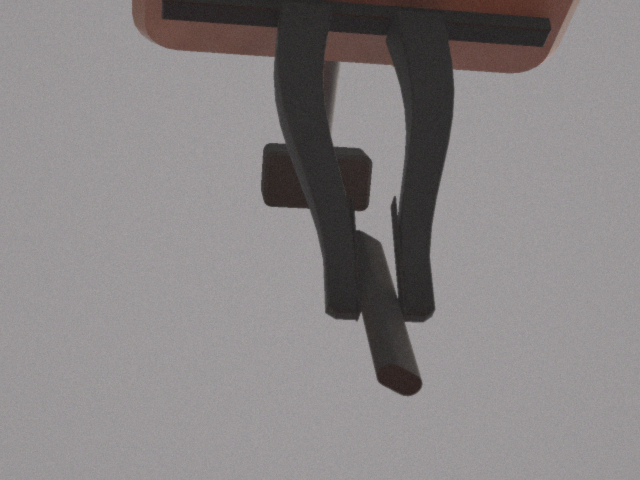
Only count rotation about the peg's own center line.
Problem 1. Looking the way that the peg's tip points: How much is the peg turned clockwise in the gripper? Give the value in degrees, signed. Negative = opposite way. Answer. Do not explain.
-29
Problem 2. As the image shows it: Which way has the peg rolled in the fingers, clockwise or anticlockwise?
clockwise
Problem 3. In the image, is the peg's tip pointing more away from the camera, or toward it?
toward
